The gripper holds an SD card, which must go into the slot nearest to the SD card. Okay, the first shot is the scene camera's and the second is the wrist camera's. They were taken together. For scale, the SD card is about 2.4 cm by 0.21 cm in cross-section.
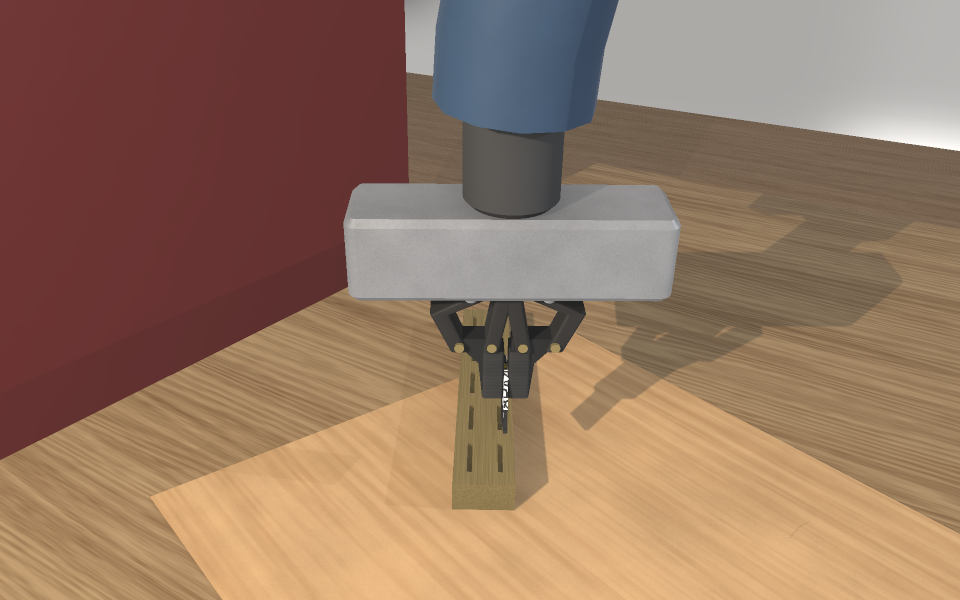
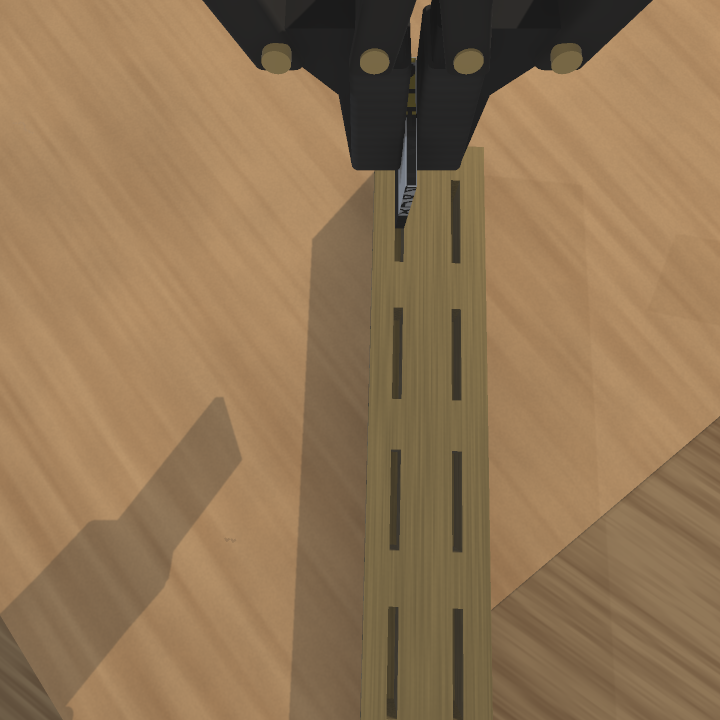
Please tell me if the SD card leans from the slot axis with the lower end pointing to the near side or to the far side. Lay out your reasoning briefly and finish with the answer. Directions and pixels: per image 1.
If it were straight, the SD card would be seen about 57° from end-on
It's seen about 67° from end-on
Its top leans 67 - 57 = 10° to the far side, so its lower end points to the near side
Final answer: Near side

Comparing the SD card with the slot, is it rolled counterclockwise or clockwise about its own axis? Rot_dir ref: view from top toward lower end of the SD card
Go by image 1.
Counterclockwise

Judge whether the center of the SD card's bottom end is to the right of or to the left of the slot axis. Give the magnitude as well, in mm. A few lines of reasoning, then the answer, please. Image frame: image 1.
Lower end at (504, 423), slot at (500, 457)
Gap along the axis ≈ 20.7 mm
Pushed straight in, it lands at (503, 458)
Its miss has a component of 2.9 px right
Scale that way ≈ 1.98 px/mm
Offset = 2.9 / 1.98 = 1.5 mm
Final answer: Right, 1.5 mm

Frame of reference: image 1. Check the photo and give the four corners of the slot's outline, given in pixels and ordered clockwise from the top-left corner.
(497, 443), (502, 443), (502, 472), (497, 472)

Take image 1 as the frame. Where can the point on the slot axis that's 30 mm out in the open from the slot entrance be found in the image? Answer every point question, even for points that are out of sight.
(501, 406)

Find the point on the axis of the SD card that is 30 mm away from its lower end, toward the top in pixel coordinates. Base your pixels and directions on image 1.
(504, 366)

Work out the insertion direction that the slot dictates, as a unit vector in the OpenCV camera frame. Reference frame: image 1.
[-0.01, 0.91, 0.42]

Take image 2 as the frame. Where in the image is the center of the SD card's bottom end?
(399, 178)

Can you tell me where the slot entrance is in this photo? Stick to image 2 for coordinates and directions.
(399, 219)

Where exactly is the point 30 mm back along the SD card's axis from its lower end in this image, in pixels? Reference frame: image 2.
(410, 125)

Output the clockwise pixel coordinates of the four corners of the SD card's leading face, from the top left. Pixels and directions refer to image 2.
(395, 129), (403, 129), (403, 228), (395, 228)

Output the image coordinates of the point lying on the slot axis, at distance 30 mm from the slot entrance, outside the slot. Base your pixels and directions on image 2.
(408, 160)

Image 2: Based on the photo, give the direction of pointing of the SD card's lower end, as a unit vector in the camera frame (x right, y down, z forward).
[0.00, 0.02, 1.00]

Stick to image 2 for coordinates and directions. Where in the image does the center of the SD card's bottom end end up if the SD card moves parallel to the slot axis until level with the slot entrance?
(394, 217)

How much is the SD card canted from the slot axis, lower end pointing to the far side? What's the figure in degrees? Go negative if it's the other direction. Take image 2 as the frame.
11

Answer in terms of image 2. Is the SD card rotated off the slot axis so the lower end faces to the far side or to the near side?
Far side
